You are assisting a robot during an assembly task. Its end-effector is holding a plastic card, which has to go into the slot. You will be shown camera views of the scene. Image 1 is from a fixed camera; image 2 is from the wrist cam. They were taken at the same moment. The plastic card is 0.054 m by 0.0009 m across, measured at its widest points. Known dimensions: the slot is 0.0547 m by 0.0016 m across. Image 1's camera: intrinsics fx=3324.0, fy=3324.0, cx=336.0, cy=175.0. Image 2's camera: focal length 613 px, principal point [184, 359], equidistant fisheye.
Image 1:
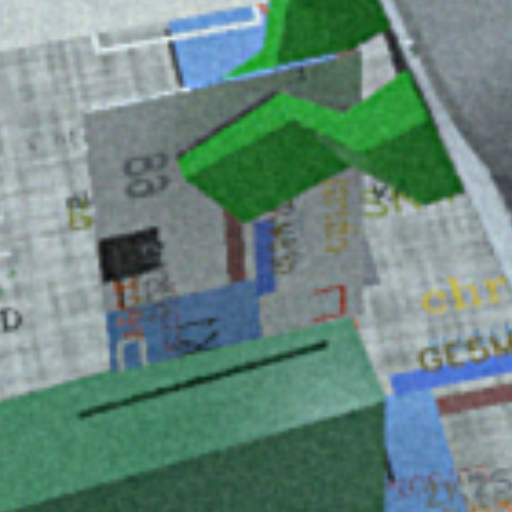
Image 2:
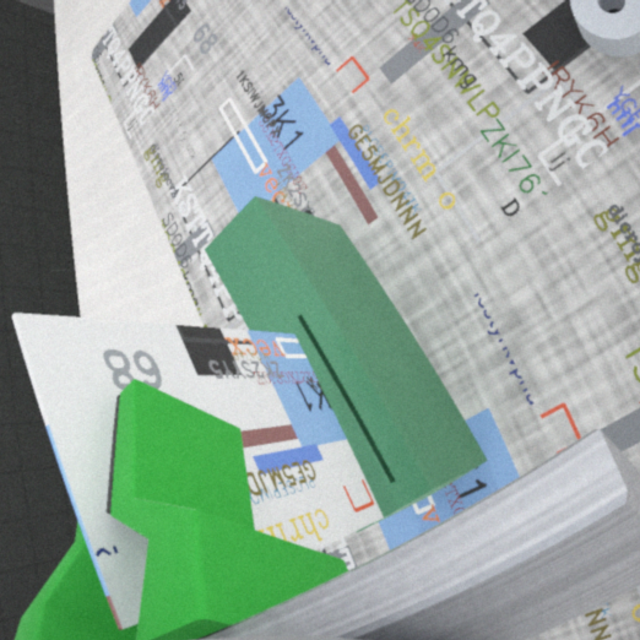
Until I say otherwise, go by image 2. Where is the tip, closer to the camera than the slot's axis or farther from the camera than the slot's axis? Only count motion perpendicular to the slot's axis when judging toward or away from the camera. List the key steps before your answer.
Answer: Image 2: tip at [337, 423], slot at [345, 395]
Image 1: tip at [238, 342], slot at [204, 379]
Let g be the gap along the axis, d the offset away from image 2's camera, and s the offset downward in image 2
s ≈ 7.2 mm
In image 2 it looks 2.5 mm out along the axis: 0.49 g + 0.87 d - 0.04 s = 2.5
In image 1 it looks 7.2 mm out along the axis: 0.54 g - 0.83 d - 0.16 s = 7.2
Solving: g = 10.9 mm, d = -3.0 mm
Answer: Closer

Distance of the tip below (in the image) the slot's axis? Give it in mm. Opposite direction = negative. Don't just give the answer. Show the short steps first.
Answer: Tip at [337, 423], slot at [345, 395]
Gap along the axis ≈ 10.9 mm
Pushed straight in, it lands at [357, 420]
Its miss has a component of 26.1 px down in the image
Scale that way ≈ 3.65 px/mm
Offset = 26.1 / 3.65 = 7.2 mm
Answer: 7.2

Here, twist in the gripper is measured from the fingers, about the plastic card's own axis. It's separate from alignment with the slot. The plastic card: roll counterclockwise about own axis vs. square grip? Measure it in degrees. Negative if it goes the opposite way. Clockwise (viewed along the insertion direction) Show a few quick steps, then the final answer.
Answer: Across its tip, its midline runs from [295, 339] to [380, 513]
Square in the fingers, that would run from [292, 342] to [384, 510]
So it's rolled about 3° clockwise
Answer: -3

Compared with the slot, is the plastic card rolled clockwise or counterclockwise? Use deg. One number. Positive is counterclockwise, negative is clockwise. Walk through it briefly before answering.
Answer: Across its tip, its midline runs from [295, 339] to [380, 513]
Matched to the slot, that would run from [292, 342] to [384, 510]
So it's rolled about 3° clockwise
Answer: -3

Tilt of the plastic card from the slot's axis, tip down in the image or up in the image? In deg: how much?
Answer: 0 degrees

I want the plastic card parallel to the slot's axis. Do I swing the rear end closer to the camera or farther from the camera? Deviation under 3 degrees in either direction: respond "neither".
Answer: neither
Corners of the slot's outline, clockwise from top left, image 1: [81, 411], [322, 341], [325, 347], [83, 417]
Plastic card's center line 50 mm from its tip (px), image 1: [229, 196]
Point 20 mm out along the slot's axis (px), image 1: [200, 326]
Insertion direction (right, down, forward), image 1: [0.01, 0.59, 0.81]
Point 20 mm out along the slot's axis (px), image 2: [306, 399]
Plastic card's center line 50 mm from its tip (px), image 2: [212, 442]
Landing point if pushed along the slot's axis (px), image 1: [239, 370]
